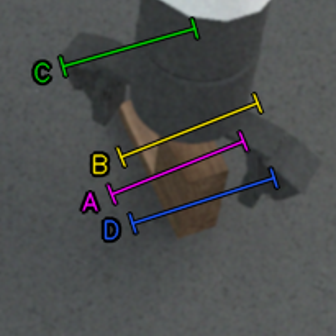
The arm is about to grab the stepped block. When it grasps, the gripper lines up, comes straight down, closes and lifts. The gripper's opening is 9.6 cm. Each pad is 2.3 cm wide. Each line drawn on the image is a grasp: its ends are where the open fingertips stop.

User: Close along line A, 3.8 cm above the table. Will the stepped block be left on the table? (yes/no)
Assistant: no
